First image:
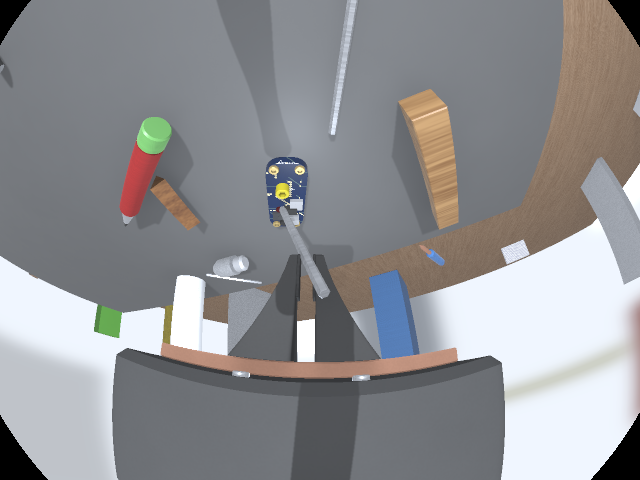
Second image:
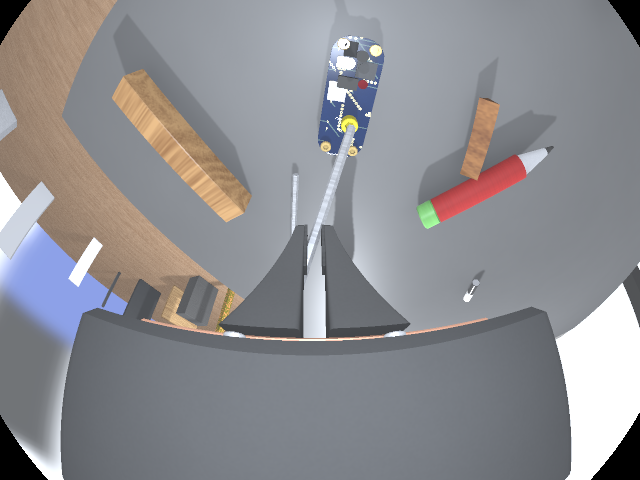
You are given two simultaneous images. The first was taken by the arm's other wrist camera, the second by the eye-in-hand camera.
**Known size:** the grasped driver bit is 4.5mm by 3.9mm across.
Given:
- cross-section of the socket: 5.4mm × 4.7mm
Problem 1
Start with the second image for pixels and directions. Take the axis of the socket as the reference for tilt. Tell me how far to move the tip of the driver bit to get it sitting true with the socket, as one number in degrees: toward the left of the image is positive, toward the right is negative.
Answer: 20°

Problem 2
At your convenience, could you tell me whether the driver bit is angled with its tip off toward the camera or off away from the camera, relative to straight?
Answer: Toward

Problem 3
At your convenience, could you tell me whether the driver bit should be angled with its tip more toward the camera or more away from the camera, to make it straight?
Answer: Away
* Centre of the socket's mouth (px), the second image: [349, 126]

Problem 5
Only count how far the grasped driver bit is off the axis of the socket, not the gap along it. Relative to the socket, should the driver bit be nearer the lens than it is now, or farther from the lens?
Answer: Farther

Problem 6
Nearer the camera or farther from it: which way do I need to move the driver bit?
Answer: Farther from it.
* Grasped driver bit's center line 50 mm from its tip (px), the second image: [320, 218]
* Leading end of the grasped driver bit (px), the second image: [351, 127]

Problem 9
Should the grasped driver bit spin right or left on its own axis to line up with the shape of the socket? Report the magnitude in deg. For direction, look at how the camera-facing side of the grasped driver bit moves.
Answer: Unclear from this view: somewhere between 7 degrees left and 24 degrees right. I'd look again from closer, or from another side.
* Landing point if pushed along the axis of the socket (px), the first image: [282, 197]
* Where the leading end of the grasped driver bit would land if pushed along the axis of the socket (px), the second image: [350, 121]
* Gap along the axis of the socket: 9.3 mm
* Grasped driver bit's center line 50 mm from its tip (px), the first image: [301, 248]
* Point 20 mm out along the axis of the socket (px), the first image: [282, 220]
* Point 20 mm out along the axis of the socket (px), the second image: [351, 141]
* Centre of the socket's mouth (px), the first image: [282, 194]

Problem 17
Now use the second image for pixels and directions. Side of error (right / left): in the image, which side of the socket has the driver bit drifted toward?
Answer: Right

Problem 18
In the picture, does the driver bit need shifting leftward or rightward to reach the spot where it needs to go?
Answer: It needs shifting leftward.
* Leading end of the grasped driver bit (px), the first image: [282, 209]

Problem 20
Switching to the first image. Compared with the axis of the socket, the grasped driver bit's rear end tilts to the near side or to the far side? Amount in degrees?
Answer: Near side, 32 degrees

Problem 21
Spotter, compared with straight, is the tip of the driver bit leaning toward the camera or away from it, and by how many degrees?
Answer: Away from the camera, 32°

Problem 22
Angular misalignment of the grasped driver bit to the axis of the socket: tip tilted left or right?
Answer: Left

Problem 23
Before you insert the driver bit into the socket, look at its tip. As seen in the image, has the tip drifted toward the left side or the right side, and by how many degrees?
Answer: The left side, 10 degrees
